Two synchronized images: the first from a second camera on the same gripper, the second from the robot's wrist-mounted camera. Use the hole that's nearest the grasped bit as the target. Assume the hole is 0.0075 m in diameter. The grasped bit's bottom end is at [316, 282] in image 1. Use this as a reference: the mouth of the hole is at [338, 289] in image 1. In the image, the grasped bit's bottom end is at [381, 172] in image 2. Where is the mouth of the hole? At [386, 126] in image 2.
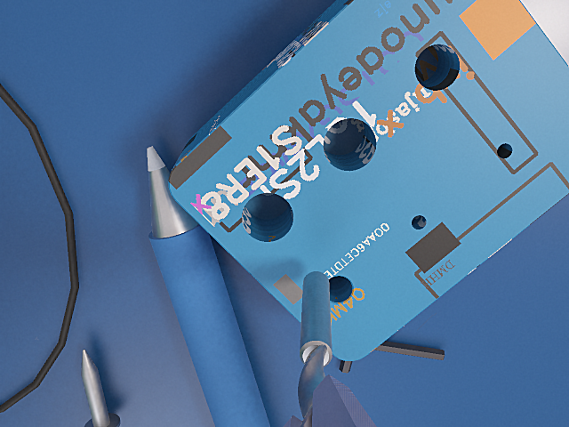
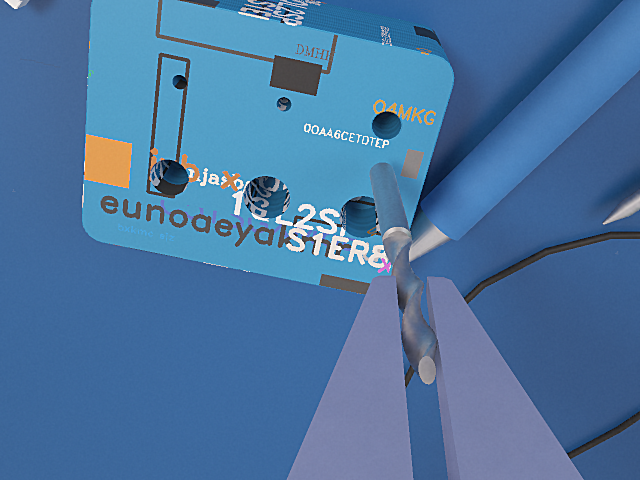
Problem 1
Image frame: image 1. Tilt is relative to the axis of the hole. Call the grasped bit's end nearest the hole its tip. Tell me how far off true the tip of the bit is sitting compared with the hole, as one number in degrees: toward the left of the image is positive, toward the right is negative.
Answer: -5.4°
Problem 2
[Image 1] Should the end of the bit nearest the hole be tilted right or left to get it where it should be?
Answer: left
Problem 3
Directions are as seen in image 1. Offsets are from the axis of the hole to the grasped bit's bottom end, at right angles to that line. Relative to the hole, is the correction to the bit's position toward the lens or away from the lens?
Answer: Away from the lens
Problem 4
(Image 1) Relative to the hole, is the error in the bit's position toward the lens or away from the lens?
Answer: Toward the lens
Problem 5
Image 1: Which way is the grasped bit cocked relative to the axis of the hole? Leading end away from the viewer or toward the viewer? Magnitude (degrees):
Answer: 0.3° toward
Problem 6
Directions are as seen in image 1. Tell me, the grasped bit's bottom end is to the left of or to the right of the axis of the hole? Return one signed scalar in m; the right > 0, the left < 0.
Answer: -0.0048
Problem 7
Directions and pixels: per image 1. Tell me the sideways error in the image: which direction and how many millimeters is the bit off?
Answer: Left, 4.8 mm
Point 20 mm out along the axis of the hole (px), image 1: [349, 327]
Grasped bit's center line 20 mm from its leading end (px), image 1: [316, 323]
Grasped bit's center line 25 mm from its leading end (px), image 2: [393, 223]
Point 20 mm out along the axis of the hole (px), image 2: [389, 155]
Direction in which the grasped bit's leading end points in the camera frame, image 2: [-0.03, -0.53, 0.85]
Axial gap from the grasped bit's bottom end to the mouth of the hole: 0.0089 m
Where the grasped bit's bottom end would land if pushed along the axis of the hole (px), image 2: [380, 159]
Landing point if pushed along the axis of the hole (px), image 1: [312, 267]
